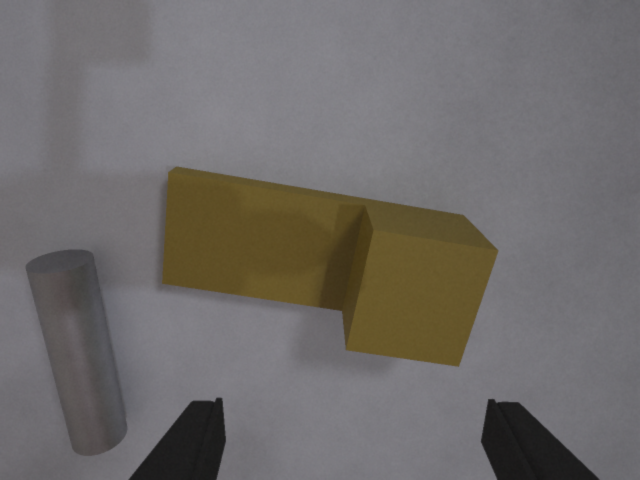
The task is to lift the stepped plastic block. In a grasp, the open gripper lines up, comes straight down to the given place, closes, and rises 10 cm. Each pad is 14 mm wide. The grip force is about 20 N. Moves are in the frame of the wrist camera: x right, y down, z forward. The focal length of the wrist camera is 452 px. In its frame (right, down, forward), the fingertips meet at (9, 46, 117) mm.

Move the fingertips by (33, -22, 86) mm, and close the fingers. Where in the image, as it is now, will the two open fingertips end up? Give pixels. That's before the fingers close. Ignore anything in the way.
(338, 293) and (487, 293)

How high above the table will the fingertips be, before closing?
45 mm

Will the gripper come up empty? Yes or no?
No

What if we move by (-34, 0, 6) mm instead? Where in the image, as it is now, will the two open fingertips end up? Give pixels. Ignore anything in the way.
(102, 410) and (350, 411)

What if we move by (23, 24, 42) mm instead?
(314, 440) and (505, 441)

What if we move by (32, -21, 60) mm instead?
(338, 305) and (509, 306)
